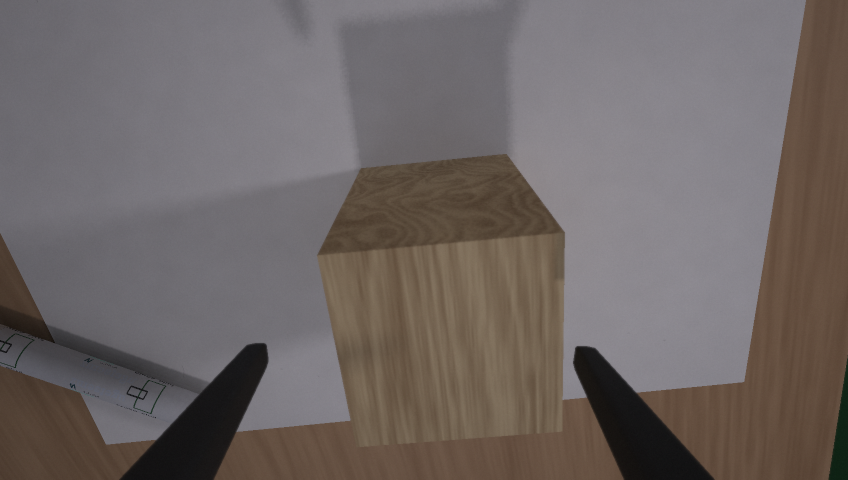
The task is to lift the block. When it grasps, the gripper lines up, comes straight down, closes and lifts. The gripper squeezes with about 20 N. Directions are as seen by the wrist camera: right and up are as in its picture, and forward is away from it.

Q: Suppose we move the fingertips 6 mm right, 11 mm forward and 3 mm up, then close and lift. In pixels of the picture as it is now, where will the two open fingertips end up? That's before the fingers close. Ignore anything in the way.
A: (310, 327) and (585, 330)

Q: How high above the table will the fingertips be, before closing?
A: 92 mm

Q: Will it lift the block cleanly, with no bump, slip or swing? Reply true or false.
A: false

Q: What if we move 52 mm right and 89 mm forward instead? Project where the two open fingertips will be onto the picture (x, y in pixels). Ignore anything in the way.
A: (468, 300) and (632, 301)

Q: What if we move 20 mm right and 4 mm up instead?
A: (359, 335) and (665, 338)

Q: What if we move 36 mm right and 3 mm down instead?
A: (435, 367) and (741, 370)

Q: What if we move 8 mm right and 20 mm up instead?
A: (303, 258) and (609, 261)
